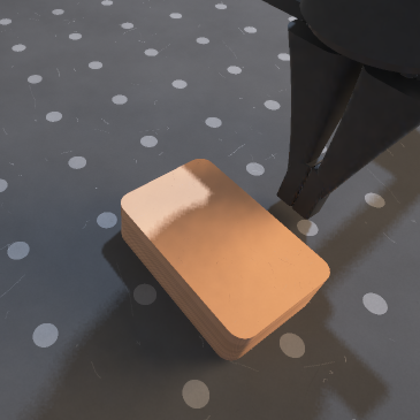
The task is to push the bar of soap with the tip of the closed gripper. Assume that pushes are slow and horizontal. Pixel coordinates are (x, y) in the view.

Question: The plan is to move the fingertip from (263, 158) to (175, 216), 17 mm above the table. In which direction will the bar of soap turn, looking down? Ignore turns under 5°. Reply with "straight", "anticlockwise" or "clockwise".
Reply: anticlockwise
